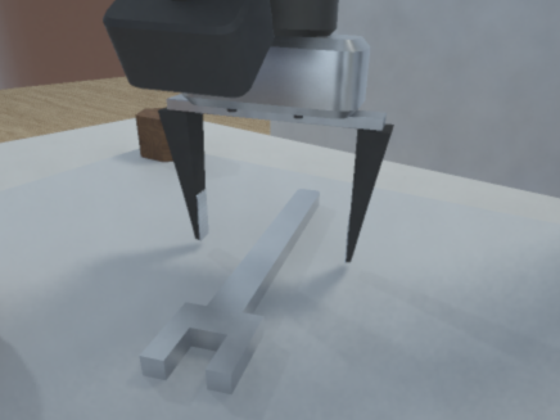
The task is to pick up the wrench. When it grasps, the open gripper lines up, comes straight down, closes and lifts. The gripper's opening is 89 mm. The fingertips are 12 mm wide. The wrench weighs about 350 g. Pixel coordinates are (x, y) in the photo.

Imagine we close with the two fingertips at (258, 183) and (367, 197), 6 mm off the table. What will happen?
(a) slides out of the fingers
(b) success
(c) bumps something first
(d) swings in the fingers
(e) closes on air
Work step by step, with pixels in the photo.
Way in: clear.
Between the pads: nothing. They close 6 mm to the side of it.
Answer: e
